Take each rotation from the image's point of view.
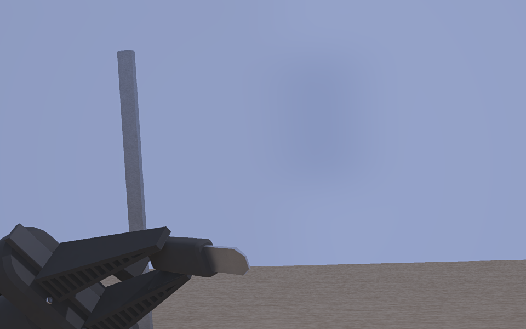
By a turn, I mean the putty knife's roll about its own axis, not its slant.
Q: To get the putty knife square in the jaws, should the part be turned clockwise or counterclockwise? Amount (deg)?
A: counterclockwise, 24°
